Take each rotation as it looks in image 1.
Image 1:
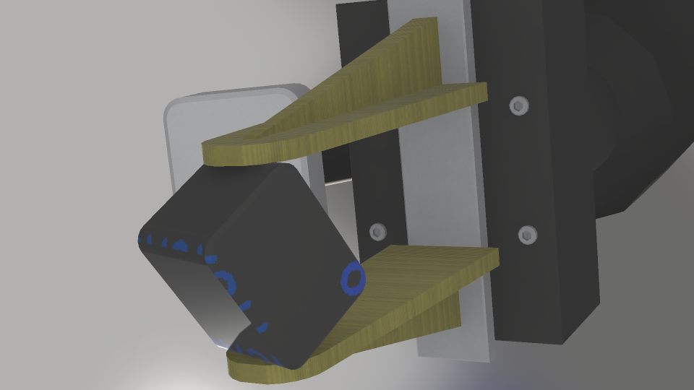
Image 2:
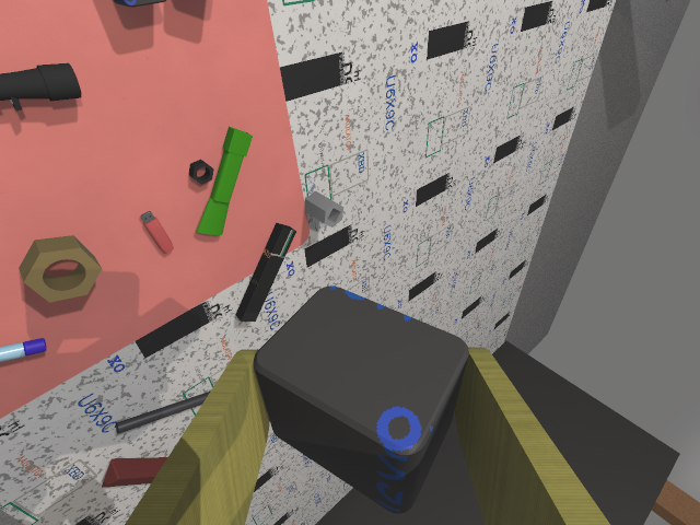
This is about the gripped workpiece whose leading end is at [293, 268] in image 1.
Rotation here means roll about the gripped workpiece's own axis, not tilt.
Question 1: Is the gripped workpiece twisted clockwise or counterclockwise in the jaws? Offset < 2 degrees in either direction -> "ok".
counterclockwise

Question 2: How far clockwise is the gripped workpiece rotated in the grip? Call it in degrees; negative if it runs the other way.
-31.9
